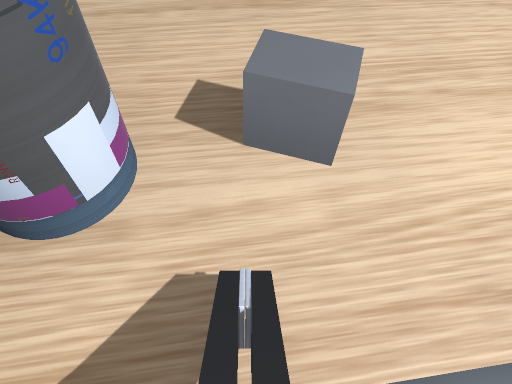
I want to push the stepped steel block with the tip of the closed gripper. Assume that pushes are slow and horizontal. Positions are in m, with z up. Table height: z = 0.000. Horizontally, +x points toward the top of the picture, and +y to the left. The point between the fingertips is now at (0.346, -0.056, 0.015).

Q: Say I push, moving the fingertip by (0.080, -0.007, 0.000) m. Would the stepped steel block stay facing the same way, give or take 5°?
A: No
